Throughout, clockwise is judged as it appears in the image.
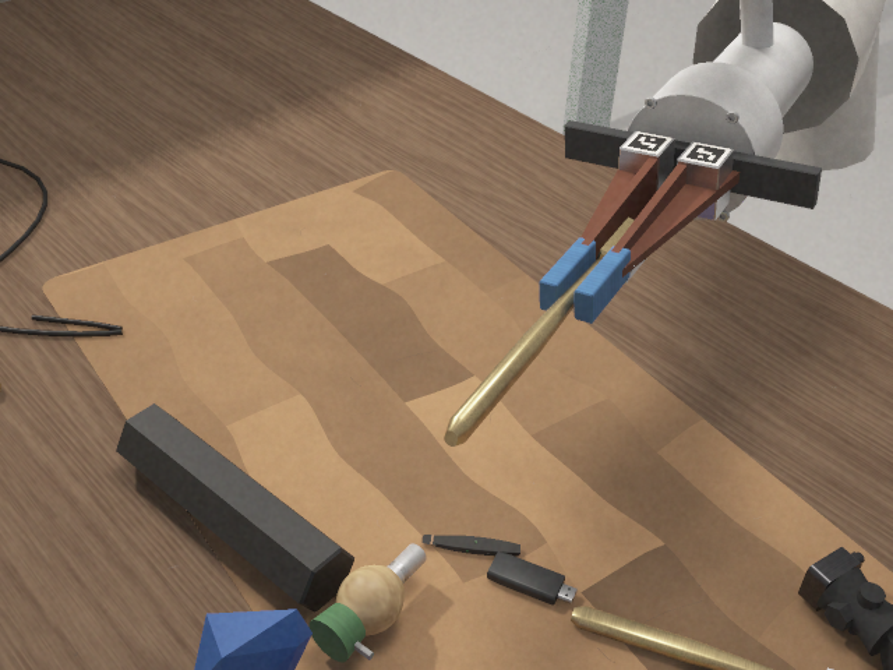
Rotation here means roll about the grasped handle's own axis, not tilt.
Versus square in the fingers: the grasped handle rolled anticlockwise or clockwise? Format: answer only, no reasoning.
Clockwise

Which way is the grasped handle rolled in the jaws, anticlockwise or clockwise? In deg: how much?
Clockwise, 18°
